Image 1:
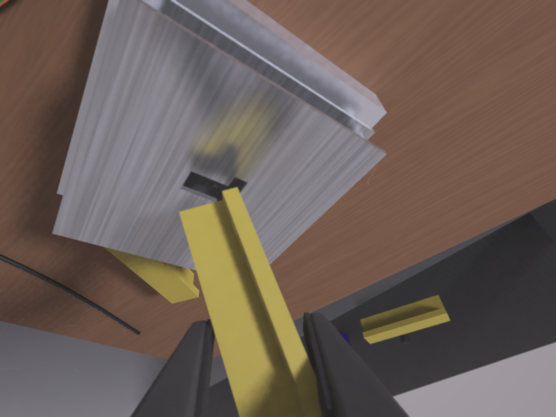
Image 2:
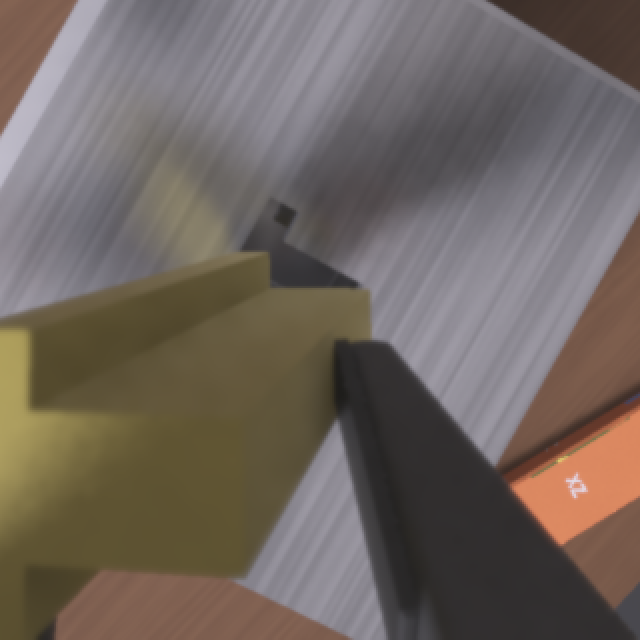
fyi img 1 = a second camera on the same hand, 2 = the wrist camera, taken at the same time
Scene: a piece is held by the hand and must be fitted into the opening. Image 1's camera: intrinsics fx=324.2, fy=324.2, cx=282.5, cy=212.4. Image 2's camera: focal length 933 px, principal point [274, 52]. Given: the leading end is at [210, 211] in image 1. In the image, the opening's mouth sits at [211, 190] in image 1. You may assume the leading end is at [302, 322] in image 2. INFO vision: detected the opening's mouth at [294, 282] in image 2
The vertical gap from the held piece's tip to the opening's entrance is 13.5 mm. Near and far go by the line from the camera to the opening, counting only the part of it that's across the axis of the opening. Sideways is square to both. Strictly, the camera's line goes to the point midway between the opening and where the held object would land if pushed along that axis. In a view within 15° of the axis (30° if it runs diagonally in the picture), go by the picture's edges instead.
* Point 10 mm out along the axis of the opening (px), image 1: [209, 208]
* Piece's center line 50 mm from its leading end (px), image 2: [216, 391]
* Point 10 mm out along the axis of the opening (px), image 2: [302, 301]
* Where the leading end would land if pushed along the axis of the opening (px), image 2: [291, 294]
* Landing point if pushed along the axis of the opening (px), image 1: [212, 186]
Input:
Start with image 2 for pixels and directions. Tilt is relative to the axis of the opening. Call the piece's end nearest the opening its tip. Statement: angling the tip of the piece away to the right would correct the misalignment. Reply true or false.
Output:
false
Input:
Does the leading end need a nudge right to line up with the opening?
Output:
Yes
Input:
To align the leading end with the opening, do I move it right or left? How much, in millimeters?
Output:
Right, 1.2 mm
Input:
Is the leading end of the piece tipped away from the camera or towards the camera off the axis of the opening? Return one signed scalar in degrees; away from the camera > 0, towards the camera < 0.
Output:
18
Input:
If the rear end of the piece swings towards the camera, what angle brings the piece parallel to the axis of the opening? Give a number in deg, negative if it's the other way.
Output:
-18
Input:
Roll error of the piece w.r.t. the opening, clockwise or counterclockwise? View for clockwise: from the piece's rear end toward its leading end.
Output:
Counterclockwise
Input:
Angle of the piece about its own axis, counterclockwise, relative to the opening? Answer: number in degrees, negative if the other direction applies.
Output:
31
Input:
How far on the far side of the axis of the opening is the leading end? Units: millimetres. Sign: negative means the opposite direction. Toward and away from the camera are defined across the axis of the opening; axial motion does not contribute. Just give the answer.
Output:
1.7
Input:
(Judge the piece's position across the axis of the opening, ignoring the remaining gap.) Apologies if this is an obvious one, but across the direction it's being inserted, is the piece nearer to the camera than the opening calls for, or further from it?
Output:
further
